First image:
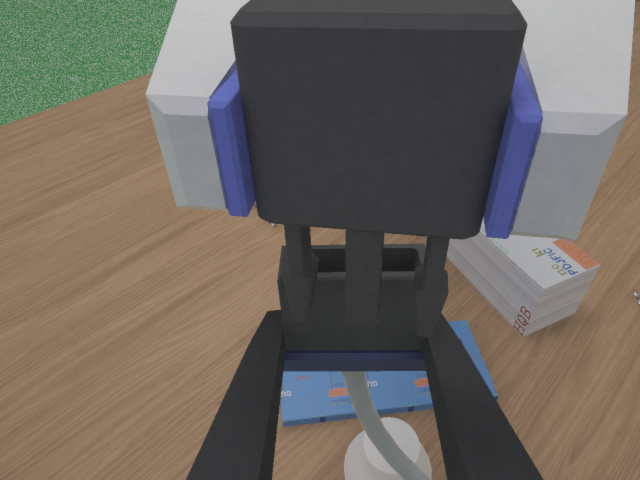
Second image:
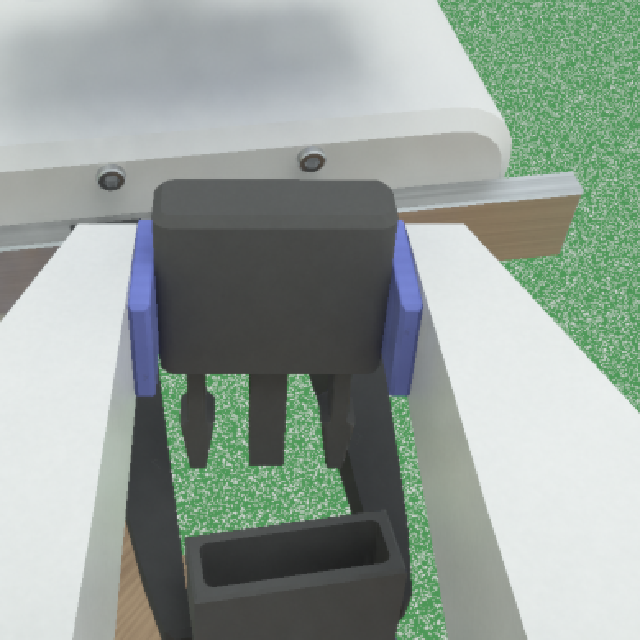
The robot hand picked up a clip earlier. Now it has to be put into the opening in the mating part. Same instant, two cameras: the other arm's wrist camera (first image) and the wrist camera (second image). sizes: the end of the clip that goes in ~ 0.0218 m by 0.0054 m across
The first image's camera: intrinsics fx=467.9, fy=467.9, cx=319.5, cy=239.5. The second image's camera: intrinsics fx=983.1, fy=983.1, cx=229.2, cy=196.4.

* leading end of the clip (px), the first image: [363, 314]
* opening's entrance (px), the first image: [353, 259]
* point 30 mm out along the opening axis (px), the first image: [356, 87]
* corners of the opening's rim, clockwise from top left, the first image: [289, 249], [417, 247], [422, 271], [286, 272]
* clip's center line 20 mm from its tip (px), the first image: [367, 200]
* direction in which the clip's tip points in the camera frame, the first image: [0.03, 0.78, 0.63]
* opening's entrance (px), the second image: [294, 552]
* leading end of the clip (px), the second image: [265, 451]
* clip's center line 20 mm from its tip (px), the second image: [269, 341]
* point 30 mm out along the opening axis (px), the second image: [305, 377]
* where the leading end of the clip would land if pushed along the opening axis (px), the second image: [265, 460]
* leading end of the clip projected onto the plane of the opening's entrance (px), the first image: [362, 323]

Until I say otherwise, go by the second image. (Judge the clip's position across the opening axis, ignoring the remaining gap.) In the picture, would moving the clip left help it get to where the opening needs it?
No

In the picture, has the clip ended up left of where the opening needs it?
Yes

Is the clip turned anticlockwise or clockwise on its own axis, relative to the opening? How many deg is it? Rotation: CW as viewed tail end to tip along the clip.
clockwise, 9°

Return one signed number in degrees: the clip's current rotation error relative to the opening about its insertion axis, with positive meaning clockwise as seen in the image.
9

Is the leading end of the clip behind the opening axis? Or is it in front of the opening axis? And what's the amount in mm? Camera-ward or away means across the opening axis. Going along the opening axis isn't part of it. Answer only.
behind, 13.4 mm

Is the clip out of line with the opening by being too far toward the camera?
No

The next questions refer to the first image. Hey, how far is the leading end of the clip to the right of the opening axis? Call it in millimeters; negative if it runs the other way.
1.7

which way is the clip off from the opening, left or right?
right

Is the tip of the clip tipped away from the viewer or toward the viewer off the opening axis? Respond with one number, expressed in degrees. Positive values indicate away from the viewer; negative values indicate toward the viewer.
0

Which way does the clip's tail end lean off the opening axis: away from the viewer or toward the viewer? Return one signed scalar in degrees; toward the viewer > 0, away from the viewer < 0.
0

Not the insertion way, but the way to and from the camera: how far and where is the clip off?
14.0 mm too close to the camera

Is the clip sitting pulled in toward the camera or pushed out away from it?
Pulled in toward the camera, 14.0 mm.
